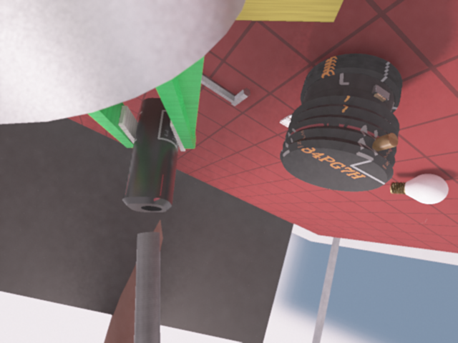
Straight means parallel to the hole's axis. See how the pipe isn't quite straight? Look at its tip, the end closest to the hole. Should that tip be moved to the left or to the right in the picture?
Right

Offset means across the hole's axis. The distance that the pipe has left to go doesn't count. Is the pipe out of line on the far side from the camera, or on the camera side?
On the camera side, 5.2 mm.

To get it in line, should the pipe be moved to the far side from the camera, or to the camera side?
To the far side from the camera, 5.2 mm.
